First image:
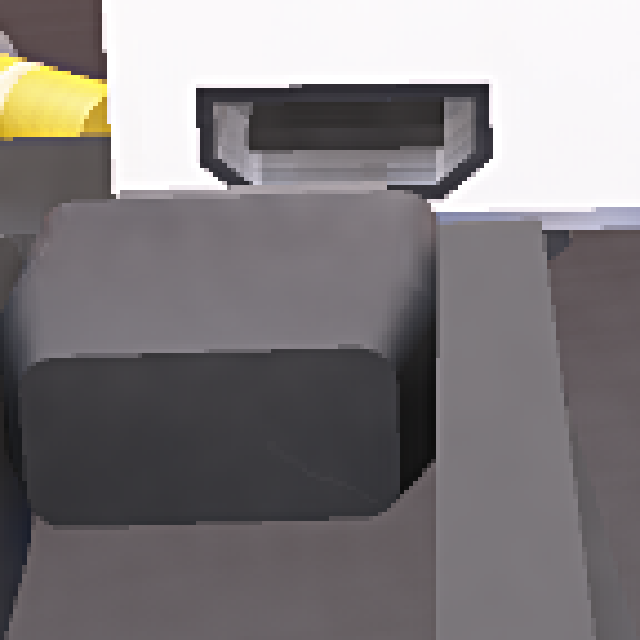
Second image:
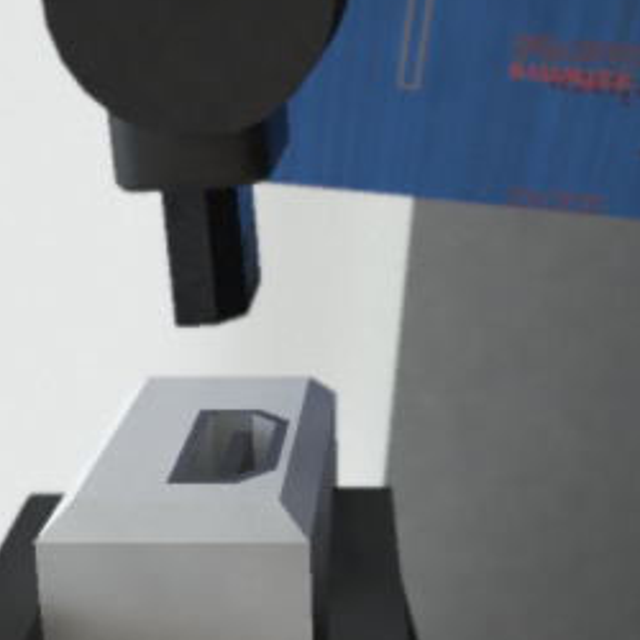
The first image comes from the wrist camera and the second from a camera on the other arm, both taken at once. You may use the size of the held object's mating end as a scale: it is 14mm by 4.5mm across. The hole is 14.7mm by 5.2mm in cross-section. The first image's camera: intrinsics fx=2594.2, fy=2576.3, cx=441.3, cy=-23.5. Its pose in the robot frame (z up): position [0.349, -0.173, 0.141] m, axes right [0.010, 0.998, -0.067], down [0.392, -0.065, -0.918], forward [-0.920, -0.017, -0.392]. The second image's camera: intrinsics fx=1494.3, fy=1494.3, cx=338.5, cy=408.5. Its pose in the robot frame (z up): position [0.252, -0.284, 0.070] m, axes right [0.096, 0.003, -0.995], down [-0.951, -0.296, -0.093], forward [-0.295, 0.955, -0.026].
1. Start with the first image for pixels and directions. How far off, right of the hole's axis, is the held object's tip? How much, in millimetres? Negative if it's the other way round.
-4.2
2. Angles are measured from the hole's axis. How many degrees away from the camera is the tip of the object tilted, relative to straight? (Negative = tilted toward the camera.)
3°
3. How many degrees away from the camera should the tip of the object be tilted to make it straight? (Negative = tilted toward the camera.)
-3°
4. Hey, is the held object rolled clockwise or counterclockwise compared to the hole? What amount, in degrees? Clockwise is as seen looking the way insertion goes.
counterclockwise, 1°
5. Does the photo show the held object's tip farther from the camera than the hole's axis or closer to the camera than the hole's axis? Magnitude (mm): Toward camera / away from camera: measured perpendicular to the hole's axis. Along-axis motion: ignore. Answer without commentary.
farther, 0.9 mm
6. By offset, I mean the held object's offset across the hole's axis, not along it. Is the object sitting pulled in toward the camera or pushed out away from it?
Pushed out away from the camera, 0.9 mm.
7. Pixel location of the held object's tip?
(255, 224)
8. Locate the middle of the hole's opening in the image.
(345, 143)
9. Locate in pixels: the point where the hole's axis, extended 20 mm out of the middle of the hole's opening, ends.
(331, 282)
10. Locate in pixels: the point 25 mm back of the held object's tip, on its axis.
(216, 412)
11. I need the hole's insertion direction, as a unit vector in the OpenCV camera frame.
[0.00, -0.28, 0.96]
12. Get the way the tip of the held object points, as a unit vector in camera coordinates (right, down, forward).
[0.00, -0.23, 0.97]
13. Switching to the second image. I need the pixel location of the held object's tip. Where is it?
(222, 302)
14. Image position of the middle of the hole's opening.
(233, 444)
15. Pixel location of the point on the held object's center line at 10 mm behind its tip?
(208, 153)
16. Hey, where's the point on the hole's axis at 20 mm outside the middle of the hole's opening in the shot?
(221, 167)
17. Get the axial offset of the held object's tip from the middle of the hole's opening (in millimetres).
11.6 mm
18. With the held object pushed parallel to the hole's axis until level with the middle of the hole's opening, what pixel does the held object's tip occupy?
(229, 464)
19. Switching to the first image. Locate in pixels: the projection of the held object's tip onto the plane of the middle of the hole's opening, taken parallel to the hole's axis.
(269, 149)
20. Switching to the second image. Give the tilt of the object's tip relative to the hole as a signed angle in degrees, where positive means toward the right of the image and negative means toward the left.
+3°
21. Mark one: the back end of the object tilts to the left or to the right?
left
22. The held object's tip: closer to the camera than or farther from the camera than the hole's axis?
closer
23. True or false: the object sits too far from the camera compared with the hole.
False
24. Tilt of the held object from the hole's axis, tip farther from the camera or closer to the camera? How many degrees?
0°
